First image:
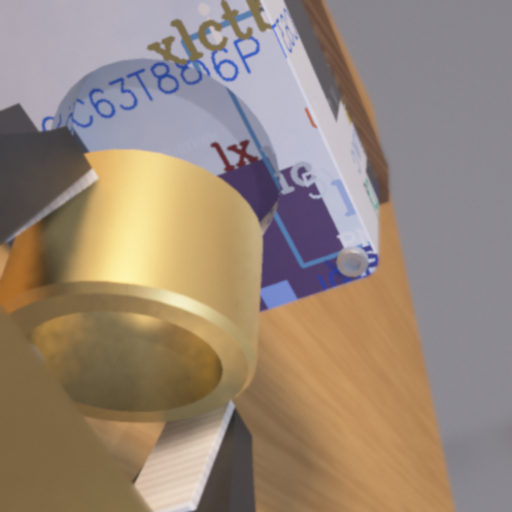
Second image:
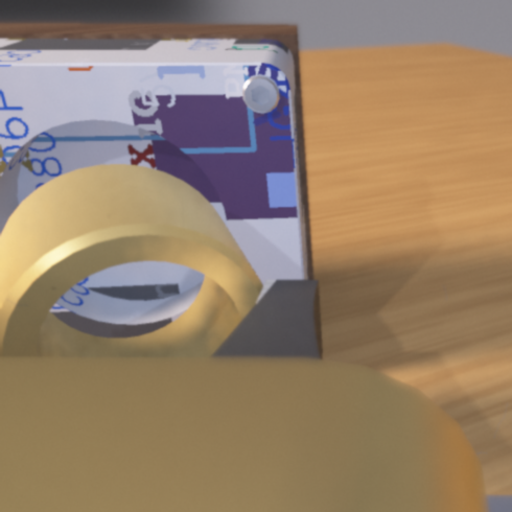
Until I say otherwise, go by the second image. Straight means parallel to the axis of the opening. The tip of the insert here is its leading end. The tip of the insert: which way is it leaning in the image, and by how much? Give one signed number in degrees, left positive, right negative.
19°

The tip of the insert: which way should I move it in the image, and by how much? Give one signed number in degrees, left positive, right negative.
-19°

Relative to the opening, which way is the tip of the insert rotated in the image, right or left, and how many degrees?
Left, 19 degrees

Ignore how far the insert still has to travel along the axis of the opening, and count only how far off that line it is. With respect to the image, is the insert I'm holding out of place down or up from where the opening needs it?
down

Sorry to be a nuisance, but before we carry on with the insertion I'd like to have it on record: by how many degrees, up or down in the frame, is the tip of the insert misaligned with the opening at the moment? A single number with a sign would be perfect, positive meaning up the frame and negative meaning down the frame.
+4°

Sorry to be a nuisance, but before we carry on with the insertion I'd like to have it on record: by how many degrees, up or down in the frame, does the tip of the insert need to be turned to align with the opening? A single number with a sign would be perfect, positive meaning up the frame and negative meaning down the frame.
-4°

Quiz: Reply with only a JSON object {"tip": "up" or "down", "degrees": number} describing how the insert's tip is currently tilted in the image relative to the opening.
{"tip": "up", "degrees": 4}

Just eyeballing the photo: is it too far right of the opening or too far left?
It's too far right.

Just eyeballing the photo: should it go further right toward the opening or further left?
It should go further left.

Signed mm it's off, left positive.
-4.9 mm
